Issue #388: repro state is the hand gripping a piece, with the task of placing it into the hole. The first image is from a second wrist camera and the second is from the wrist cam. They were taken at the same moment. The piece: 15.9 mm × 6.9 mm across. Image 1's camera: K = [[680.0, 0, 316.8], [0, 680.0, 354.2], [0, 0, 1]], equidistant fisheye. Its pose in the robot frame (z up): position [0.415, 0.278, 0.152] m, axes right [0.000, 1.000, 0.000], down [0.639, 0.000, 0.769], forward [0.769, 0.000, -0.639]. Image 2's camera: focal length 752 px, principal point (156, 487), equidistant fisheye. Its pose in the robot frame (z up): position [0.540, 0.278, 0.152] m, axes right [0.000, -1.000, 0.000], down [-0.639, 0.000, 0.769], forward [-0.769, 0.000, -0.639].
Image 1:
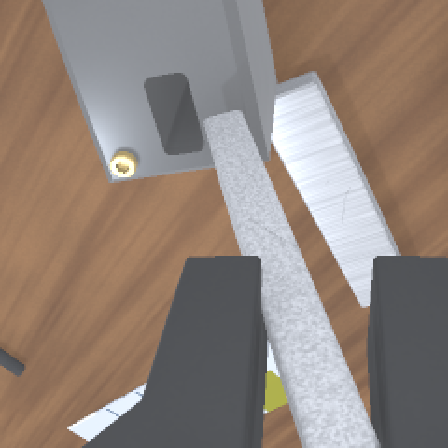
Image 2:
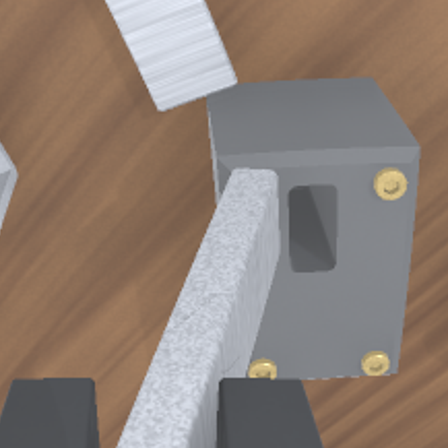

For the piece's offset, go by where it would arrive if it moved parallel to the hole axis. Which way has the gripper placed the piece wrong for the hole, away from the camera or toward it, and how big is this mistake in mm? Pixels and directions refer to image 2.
Toward the camera, 8 mm.
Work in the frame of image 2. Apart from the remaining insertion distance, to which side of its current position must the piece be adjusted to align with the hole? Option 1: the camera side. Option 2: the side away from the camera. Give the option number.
2
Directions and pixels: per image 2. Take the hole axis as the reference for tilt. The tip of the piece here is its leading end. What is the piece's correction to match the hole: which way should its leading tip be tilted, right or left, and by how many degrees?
Left, 16 degrees
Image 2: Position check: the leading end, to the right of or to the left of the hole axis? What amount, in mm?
Left, 8 mm
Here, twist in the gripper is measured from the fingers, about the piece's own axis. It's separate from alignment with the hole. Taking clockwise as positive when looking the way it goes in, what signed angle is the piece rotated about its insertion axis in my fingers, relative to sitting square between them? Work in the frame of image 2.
-7°
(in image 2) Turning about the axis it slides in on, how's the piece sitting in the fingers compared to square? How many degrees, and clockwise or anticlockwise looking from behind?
7 degrees anticlockwise
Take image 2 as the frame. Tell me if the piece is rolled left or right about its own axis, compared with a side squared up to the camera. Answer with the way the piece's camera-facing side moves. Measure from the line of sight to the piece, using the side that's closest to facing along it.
Left
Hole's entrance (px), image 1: (174, 115)
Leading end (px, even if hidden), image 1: (230, 149)
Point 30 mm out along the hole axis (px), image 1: (143, 217)
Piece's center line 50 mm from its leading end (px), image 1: (300, 344)
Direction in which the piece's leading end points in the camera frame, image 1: [-0.27, -0.71, 0.65]
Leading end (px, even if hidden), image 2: (257, 211)
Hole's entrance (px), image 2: (313, 230)
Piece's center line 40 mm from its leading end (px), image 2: (198, 384)
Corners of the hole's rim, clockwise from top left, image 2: (287, 186), (338, 183), (336, 270), (289, 273)
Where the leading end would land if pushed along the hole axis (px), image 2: (254, 199)
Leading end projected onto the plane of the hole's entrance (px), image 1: (232, 137)
